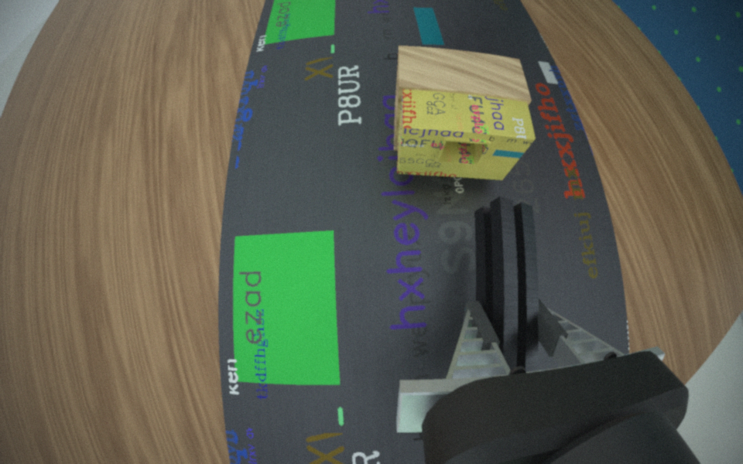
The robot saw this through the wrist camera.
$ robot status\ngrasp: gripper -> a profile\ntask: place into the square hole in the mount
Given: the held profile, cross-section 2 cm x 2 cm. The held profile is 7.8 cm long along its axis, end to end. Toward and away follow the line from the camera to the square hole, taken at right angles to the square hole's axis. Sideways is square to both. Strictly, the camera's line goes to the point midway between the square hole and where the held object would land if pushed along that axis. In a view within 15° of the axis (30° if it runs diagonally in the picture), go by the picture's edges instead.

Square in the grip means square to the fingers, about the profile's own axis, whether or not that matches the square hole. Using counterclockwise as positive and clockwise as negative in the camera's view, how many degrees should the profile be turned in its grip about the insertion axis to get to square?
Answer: +18.3°

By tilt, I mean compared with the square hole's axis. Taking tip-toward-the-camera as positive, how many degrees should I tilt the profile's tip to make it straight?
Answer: 2.6 degrees

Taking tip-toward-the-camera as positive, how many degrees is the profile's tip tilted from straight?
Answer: -2.6 degrees

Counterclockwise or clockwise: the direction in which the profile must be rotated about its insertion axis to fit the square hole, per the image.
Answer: counterclockwise

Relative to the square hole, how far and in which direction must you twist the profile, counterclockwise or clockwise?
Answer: Twist it 18.2° counterclockwise.

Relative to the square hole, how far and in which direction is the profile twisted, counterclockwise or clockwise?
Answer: It's twisted 18.2° clockwise.

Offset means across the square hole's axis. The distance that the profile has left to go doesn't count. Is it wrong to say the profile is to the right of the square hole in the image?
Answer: No
